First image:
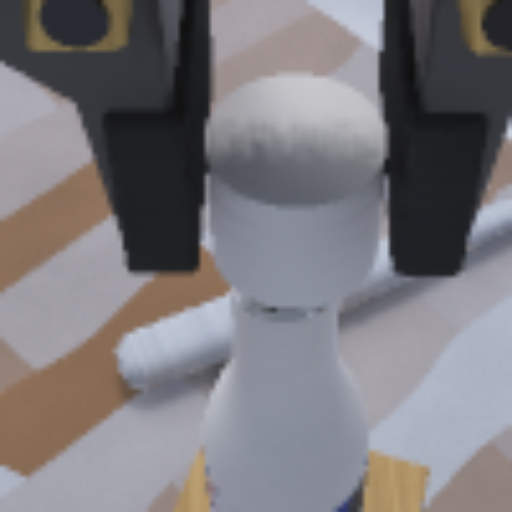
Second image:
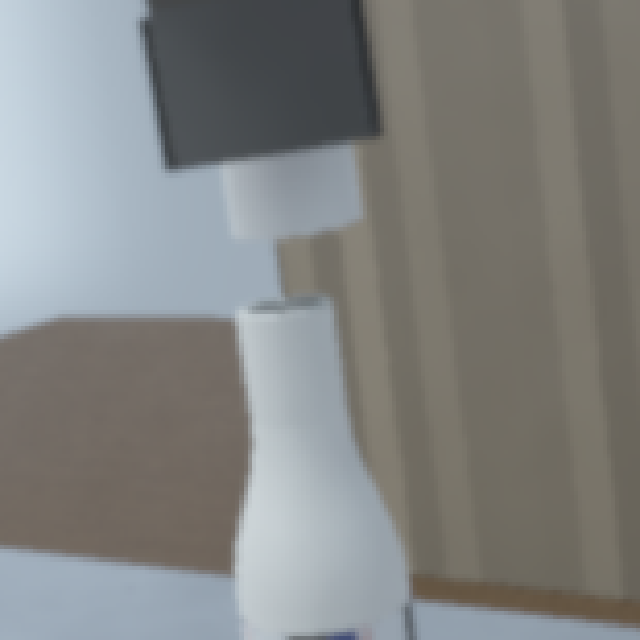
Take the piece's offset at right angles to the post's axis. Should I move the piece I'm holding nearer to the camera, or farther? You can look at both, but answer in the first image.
I should move it farther.
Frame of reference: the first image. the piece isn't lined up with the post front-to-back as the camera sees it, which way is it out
forward, toward the camera
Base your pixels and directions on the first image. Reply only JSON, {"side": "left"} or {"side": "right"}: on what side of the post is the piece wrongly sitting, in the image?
{"side": "right"}
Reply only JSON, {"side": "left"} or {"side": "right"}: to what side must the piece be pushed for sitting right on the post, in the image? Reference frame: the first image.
{"side": "left"}
